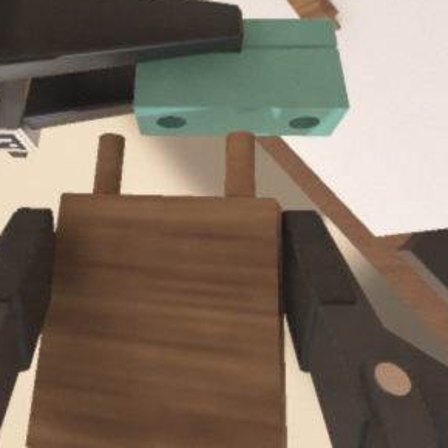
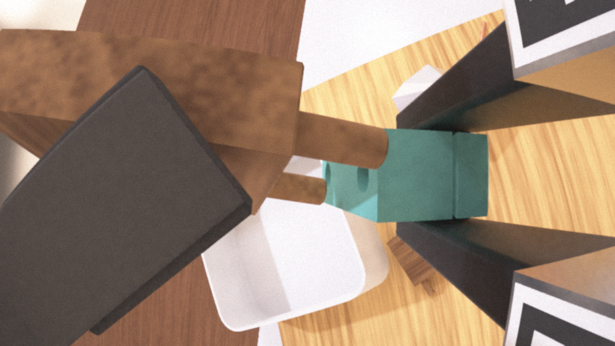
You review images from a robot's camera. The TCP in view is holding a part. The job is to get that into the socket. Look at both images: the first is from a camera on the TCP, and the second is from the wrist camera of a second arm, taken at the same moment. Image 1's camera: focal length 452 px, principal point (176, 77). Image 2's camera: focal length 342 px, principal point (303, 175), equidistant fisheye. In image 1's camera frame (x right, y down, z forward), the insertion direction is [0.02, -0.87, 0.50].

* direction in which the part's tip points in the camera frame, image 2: [0.97, 0.16, 0.19]

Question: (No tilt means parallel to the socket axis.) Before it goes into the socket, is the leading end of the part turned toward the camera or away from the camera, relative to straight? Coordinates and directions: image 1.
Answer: toward

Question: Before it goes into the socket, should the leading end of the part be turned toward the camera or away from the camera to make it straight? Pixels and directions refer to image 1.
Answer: away
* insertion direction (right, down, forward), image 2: [0.99, 0.00, 0.15]
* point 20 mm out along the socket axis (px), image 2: (260, 175)
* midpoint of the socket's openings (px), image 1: (237, 122)
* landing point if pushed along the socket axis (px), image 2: (361, 175)
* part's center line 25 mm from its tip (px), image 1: (167, 244)
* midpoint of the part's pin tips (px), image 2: (346, 175)

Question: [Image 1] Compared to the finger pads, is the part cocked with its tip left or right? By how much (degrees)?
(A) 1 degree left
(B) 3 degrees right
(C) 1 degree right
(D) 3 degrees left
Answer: B
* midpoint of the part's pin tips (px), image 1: (173, 134)
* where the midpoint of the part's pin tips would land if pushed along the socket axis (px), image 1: (174, 122)

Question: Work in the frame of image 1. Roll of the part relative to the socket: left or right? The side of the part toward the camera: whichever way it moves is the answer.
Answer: left

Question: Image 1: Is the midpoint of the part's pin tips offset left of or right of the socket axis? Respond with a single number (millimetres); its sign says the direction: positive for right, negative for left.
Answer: -15.5

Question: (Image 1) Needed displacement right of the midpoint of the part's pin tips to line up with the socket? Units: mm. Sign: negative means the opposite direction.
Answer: 15.5

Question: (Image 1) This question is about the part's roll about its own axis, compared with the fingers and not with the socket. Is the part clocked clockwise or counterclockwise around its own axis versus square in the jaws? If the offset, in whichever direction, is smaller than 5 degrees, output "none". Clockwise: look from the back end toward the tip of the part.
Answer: counterclockwise
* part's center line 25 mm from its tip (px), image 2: (220, 154)
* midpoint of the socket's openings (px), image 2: (342, 175)
